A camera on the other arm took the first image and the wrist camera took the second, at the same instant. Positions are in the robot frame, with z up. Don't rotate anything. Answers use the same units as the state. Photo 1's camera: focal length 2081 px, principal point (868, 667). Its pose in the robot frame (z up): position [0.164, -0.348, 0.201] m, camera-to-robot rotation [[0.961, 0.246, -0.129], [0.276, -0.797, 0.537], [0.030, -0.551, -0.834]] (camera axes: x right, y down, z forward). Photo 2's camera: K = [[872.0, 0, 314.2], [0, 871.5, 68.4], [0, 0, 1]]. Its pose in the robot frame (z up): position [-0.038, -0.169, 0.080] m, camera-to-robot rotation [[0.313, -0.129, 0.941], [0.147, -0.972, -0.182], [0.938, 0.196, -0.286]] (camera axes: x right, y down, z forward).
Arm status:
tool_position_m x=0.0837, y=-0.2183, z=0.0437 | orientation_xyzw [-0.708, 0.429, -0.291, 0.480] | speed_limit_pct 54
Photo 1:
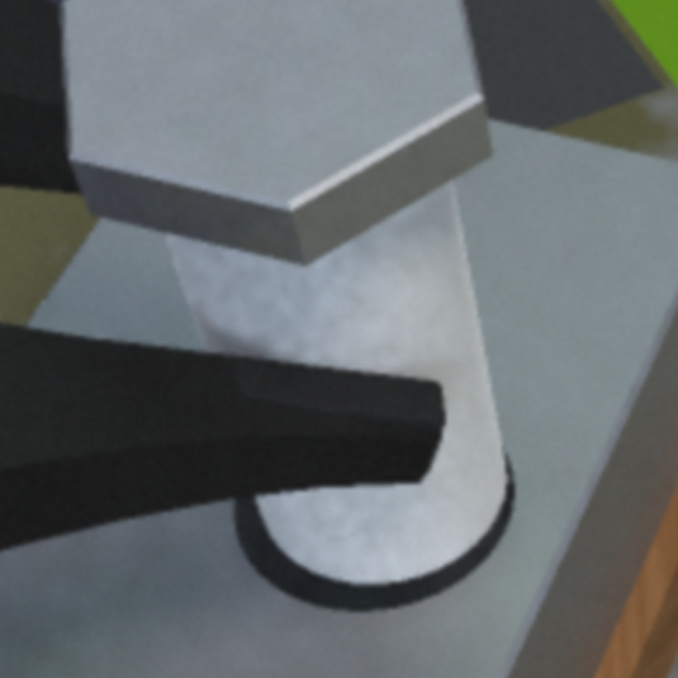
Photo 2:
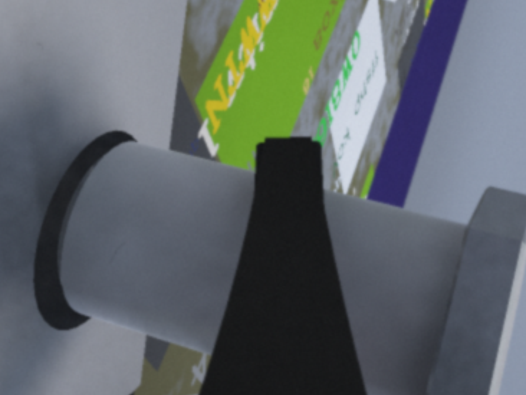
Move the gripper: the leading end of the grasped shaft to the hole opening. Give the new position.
x=0.0825, y=-0.2189, z=0.0435

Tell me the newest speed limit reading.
54%

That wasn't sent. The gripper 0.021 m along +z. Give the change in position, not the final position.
x=0.0000, y=0.0000, z=0.0210
